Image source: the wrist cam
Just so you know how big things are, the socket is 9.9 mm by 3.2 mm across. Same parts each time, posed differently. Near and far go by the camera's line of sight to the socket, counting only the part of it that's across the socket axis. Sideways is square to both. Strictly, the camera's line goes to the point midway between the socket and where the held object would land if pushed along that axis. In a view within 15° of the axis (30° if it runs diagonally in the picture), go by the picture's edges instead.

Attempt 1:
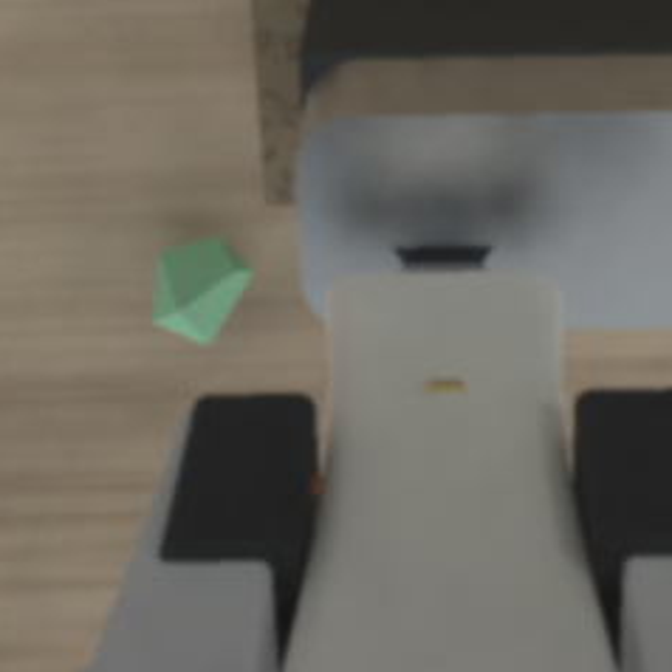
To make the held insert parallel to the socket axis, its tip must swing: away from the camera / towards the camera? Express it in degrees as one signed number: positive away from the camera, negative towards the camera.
0
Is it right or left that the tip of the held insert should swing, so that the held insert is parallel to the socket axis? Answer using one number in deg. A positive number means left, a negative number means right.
0
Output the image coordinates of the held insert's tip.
(443, 272)
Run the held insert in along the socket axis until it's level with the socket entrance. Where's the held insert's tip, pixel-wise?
(443, 262)
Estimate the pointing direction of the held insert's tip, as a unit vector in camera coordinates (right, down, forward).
[0.01, -0.44, 0.90]

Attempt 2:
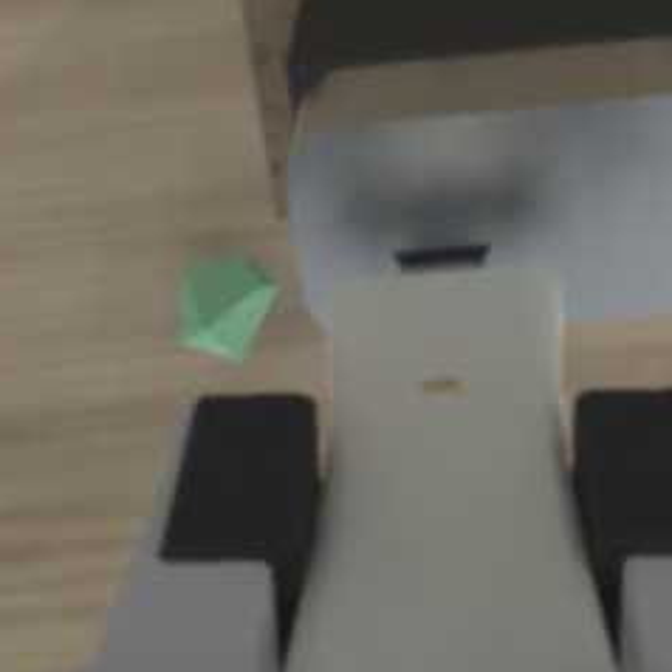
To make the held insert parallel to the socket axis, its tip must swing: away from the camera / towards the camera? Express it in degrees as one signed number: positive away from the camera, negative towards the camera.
0
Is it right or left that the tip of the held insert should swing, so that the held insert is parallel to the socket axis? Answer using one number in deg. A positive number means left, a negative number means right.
0
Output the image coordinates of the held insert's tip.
(443, 272)
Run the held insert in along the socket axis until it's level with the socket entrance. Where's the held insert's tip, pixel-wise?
(443, 263)
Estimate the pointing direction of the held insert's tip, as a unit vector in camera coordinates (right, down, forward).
[0.01, -0.44, 0.90]

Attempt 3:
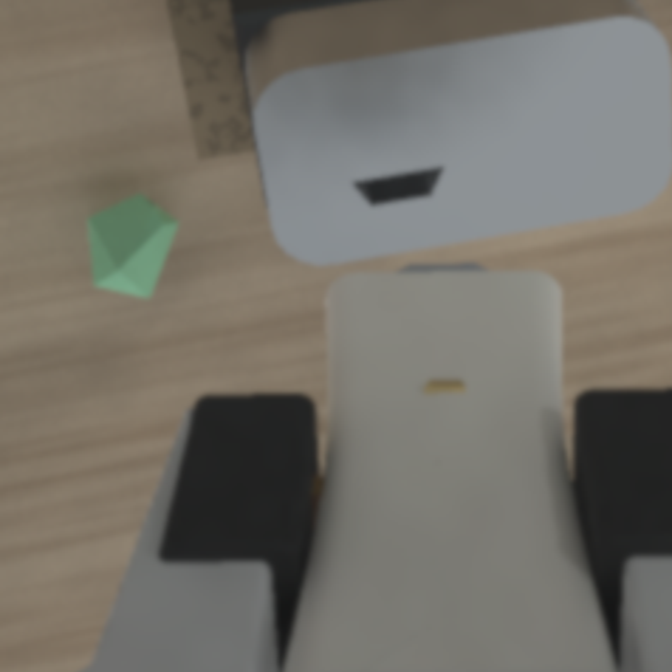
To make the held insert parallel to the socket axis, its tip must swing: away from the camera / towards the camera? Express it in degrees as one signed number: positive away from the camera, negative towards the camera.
-5
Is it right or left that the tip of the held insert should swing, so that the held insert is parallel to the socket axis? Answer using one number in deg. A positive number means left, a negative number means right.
8
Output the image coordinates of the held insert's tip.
(443, 272)
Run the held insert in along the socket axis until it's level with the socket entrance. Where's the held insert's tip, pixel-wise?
(415, 185)
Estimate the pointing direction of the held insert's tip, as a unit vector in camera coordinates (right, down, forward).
[0.01, -0.44, 0.90]

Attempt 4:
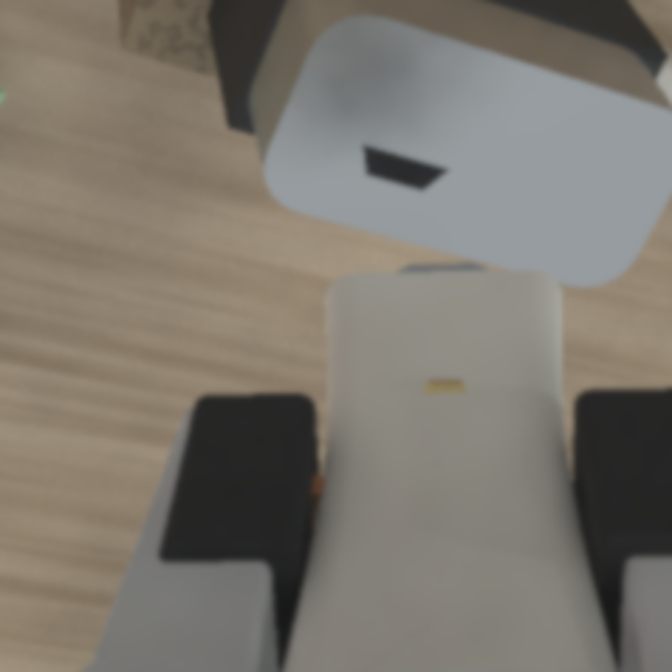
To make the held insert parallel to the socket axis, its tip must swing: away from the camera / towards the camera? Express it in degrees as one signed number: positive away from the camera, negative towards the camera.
-9
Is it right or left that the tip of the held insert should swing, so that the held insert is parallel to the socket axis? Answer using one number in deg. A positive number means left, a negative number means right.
9
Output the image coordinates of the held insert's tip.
(443, 272)
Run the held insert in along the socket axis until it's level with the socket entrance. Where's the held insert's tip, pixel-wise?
(412, 188)
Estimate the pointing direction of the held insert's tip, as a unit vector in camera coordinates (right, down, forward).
[0.01, -0.44, 0.90]

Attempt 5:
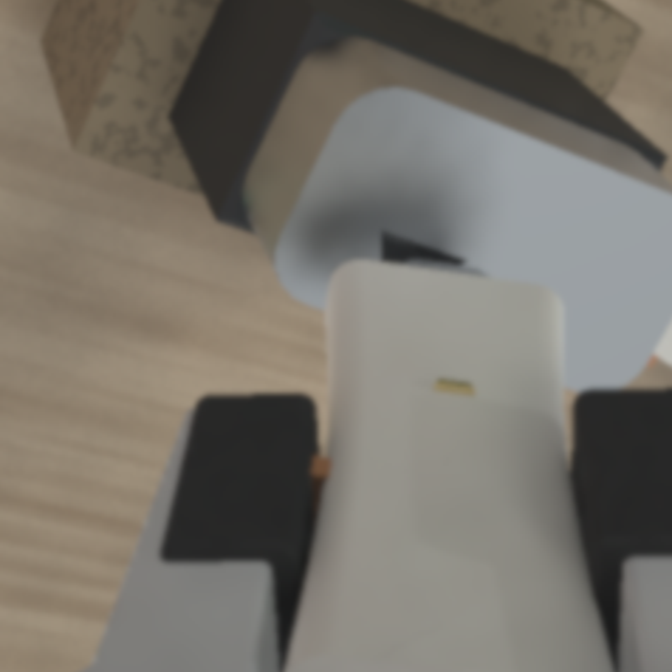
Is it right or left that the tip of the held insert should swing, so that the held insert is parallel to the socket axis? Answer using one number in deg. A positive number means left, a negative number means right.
16
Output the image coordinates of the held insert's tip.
(443, 272)
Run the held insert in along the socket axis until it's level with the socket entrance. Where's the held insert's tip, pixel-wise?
(436, 262)
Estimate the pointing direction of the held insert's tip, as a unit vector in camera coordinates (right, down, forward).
[0.01, -0.44, 0.90]

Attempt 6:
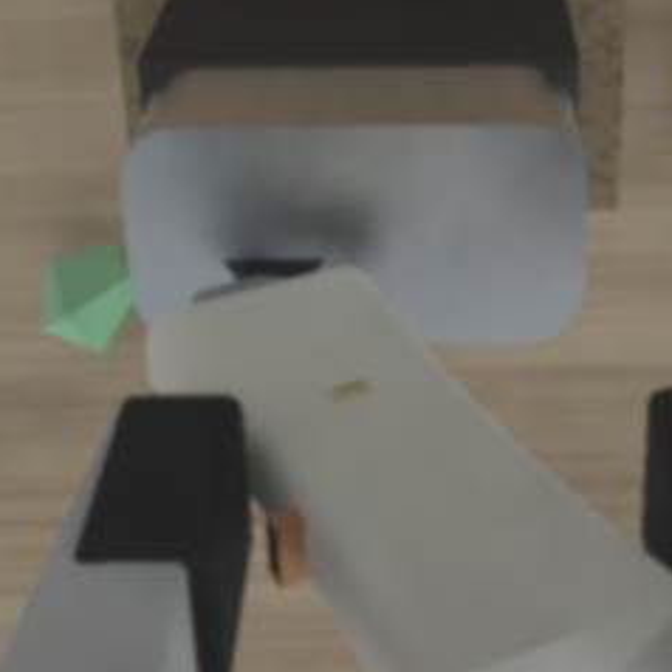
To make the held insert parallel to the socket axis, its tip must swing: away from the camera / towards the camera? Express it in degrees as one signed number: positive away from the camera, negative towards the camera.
-7
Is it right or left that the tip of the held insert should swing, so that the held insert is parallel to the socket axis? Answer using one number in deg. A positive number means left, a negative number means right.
-27
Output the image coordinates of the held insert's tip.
(229, 291)
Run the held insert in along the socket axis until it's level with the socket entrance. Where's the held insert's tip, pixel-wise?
(233, 271)
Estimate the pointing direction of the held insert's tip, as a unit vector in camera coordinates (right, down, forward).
[-0.46, -0.39, 0.80]

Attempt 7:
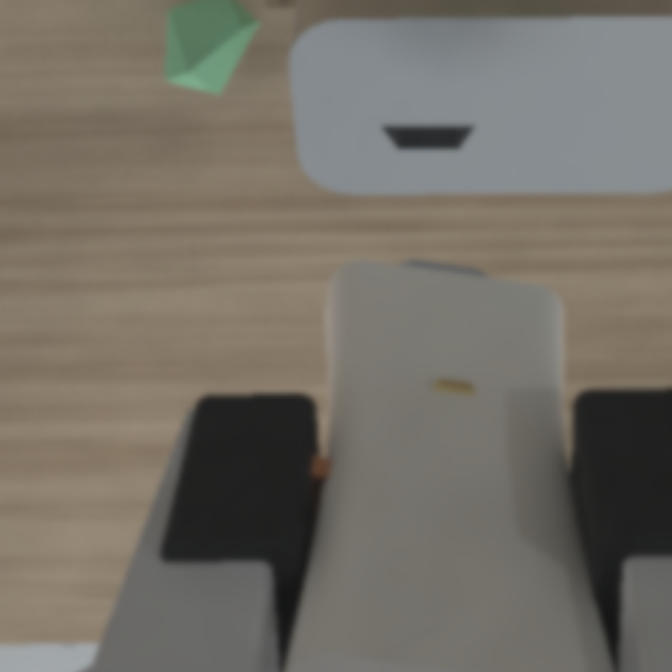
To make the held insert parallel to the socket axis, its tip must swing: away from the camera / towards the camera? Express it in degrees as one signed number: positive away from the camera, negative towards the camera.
-16
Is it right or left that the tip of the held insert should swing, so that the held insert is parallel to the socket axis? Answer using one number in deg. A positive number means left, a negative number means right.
-1
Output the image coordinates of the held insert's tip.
(443, 272)
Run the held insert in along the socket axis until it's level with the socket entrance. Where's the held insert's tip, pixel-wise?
(444, 137)
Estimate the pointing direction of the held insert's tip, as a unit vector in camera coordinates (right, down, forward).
[0.01, -0.44, 0.90]
